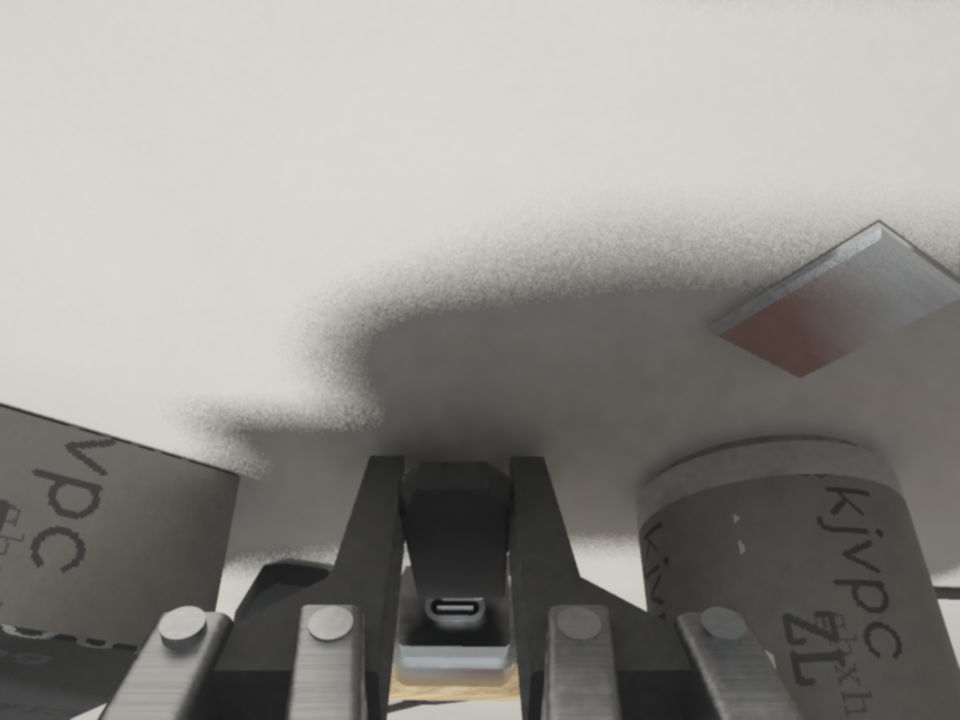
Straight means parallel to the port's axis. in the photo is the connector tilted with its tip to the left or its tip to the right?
right

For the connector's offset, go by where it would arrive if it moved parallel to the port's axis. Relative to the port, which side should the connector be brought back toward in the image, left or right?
Left

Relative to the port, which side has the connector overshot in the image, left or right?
Right

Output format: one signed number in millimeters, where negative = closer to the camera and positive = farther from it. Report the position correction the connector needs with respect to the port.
-1.0

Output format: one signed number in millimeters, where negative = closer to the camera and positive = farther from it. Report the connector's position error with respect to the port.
1.0
